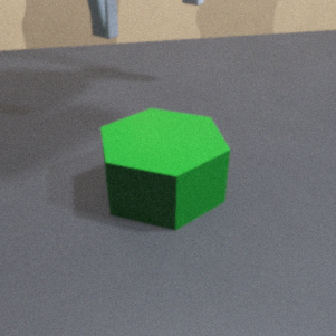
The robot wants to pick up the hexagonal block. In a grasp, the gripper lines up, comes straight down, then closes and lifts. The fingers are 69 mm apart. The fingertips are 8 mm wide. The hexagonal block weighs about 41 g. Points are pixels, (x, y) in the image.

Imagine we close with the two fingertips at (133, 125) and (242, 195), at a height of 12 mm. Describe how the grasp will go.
It's held firmly, and lifts cleanly.
